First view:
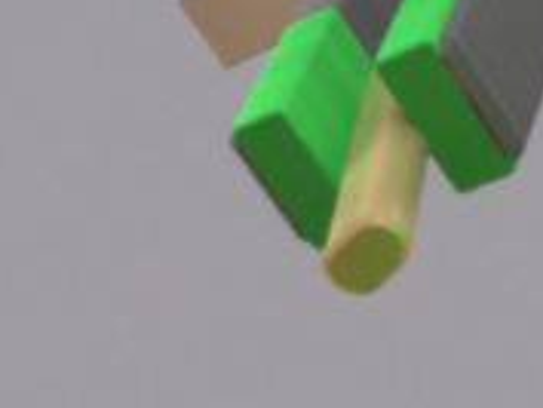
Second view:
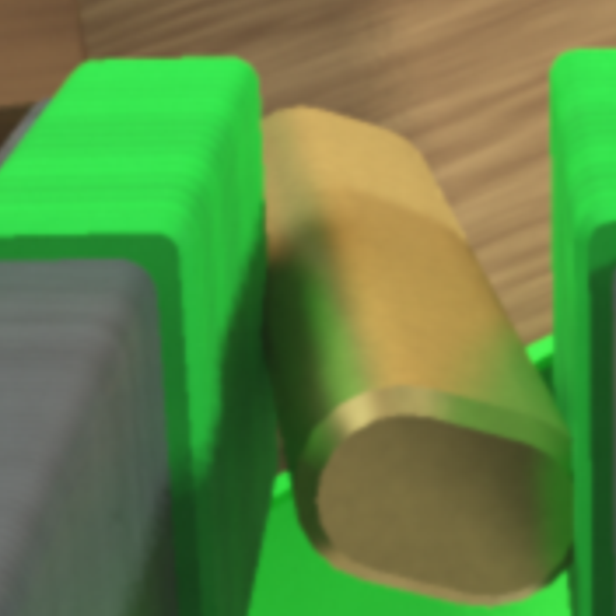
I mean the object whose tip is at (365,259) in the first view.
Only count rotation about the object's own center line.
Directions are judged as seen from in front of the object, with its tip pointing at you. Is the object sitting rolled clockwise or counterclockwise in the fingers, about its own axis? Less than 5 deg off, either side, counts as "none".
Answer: counterclockwise

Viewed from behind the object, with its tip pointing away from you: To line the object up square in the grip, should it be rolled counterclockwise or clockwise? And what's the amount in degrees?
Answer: 21 deg counterclockwise

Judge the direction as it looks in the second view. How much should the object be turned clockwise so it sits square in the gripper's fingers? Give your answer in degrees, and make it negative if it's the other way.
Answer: -21

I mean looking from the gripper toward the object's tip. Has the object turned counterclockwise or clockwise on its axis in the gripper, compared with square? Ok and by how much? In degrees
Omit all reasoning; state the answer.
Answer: 21 deg clockwise
